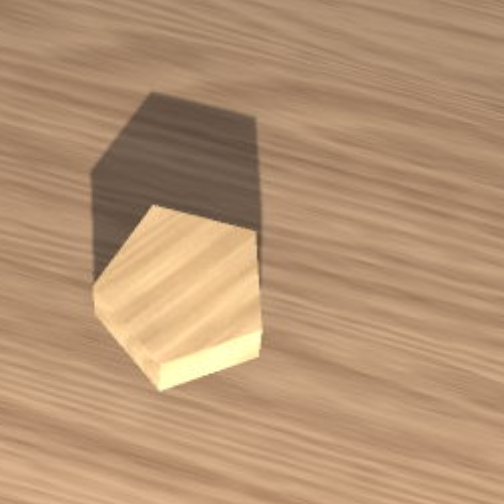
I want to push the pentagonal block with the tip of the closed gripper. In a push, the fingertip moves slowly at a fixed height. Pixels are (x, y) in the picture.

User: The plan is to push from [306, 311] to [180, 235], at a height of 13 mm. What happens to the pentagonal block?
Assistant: It slides, and turns counterclockwise by about 40° (seen from above).
